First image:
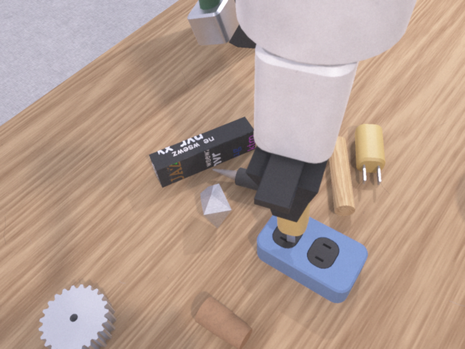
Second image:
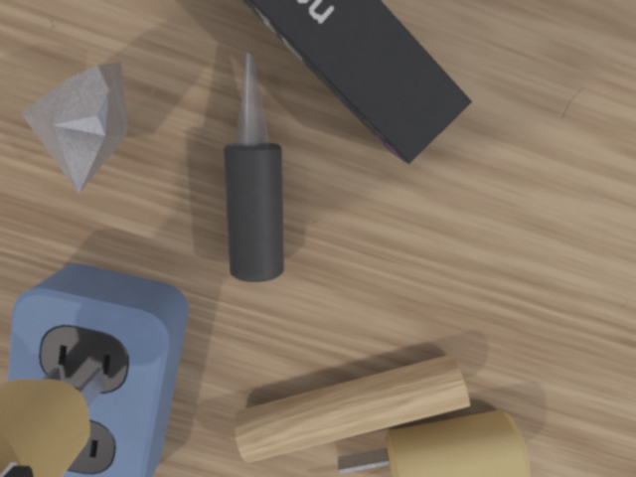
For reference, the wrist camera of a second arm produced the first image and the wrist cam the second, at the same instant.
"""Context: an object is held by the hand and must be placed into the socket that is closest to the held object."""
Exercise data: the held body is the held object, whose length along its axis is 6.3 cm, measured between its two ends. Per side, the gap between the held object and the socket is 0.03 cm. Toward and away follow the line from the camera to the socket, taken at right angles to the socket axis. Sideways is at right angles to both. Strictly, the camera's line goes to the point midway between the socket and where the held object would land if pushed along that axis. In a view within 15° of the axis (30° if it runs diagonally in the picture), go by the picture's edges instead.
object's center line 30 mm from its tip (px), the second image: (15, 444)

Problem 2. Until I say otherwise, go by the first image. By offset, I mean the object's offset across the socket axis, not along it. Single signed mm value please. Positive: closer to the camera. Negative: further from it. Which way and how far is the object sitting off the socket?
2

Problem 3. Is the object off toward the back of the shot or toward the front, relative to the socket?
Toward the front
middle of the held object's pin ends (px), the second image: (80, 377)

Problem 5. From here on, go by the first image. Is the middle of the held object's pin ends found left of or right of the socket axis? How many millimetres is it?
right, 4 mm

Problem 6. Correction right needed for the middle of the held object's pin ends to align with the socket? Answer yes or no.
no
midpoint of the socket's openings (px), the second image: (84, 360)
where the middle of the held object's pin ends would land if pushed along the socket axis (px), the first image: (293, 235)
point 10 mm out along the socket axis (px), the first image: (288, 227)

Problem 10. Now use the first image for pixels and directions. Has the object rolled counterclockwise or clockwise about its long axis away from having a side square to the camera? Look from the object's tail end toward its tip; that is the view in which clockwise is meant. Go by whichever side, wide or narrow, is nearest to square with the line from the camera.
clockwise

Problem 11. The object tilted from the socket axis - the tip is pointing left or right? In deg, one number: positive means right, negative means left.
3

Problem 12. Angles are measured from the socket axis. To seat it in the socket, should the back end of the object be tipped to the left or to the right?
right

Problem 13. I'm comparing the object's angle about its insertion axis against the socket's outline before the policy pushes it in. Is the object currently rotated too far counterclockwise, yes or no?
Yes.

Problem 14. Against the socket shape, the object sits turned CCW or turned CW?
CCW
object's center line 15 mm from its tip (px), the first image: (293, 224)
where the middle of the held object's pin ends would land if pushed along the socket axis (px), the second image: (83, 373)
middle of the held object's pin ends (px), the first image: (293, 234)
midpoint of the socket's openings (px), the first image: (288, 233)
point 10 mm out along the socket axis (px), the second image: (66, 379)
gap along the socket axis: 2 mm

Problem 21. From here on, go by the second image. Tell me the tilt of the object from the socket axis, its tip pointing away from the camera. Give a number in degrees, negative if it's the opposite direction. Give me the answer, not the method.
3
